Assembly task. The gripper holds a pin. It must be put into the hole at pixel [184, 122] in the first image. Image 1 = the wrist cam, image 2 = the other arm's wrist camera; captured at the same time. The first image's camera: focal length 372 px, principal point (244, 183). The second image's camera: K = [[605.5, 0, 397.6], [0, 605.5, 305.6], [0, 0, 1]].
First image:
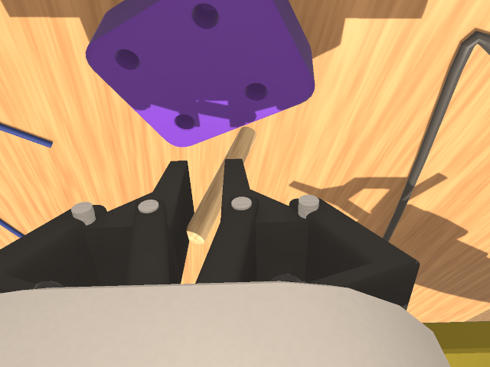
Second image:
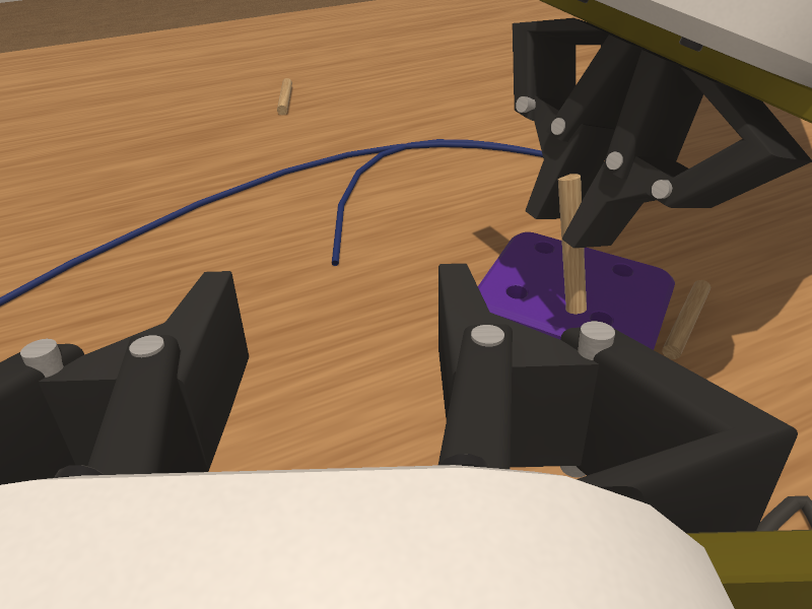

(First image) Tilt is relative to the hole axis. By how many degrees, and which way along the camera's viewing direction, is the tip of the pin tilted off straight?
3° toward the camera
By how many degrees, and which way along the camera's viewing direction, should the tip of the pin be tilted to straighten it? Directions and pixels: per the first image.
3° away from the camera
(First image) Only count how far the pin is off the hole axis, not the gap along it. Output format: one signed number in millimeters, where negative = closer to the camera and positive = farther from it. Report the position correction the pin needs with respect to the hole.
7.3
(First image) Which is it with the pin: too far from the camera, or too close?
Too close to the camera, 7.3 mm.
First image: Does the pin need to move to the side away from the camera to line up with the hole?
Yes
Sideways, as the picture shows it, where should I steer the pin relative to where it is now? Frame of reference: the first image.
Further left
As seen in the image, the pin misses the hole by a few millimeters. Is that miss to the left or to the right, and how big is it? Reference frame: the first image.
To the right, 22.8 mm
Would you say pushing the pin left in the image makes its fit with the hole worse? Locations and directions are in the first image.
No
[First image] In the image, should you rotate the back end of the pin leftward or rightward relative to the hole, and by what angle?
Rightward, 18°
